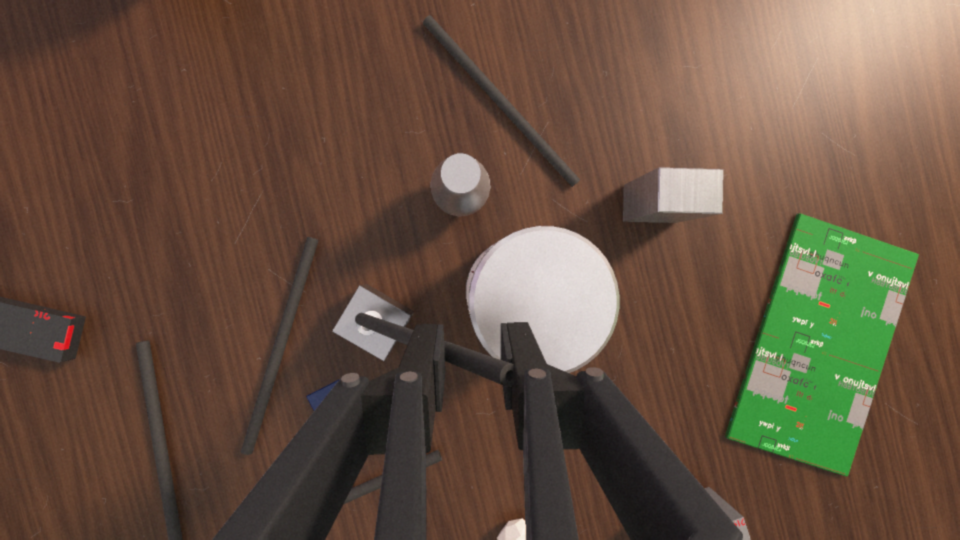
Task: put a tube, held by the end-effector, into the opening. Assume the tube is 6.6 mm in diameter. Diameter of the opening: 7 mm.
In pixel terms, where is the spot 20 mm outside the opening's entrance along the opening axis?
[359, 329]

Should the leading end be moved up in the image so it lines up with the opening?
no

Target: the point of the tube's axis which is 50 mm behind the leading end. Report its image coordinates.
[397, 332]

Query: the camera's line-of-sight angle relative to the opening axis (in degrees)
13°

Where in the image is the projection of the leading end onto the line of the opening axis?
[366, 325]

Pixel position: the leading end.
[361, 318]

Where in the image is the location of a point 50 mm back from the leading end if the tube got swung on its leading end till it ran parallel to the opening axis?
[336, 332]

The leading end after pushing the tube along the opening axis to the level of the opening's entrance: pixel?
[362, 318]

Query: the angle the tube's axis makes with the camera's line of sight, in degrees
19°

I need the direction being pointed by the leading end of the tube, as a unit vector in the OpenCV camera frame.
[-0.53, -0.03, 0.85]

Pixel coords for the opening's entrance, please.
[367, 324]

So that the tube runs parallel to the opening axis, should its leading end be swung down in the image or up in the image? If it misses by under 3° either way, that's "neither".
neither

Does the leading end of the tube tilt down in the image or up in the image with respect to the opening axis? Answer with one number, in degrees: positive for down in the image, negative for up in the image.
-1

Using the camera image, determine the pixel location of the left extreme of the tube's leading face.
[354, 319]

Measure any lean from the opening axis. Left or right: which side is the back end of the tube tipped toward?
Right

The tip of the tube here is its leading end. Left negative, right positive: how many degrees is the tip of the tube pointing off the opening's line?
-30°

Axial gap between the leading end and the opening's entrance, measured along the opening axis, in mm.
Hard to tell when looking along the axis: probably 0 to 10 mm. A side view would settle it.
